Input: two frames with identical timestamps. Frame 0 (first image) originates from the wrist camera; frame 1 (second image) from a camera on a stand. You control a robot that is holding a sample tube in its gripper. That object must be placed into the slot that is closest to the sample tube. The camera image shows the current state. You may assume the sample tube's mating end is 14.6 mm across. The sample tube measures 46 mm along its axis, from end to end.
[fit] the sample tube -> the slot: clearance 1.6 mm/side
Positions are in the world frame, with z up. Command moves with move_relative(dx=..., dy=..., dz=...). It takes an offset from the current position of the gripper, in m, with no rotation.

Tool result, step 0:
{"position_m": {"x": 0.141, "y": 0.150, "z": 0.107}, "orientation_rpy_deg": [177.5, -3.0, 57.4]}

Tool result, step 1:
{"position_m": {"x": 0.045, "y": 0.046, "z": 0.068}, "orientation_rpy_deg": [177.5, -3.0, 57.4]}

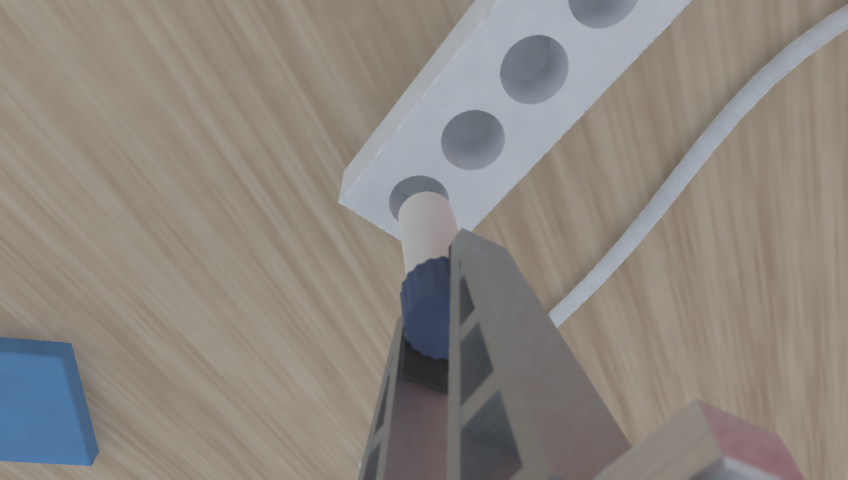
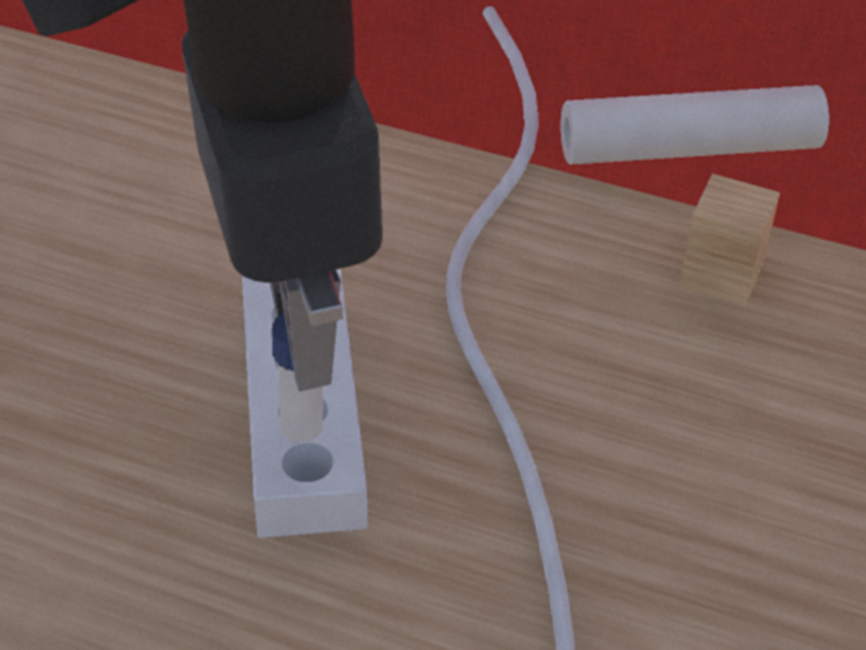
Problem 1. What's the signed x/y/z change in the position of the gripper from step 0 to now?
{"x": -0.096, "y": -0.104, "z": -0.039}
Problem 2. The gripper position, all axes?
{"x": 0.045, "y": 0.046, "z": 0.068}
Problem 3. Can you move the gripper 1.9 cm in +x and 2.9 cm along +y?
move_relative(dx=0.019, dy=0.029, dz=0.000)
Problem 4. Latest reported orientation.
[177.5, -3.0, 57.4]
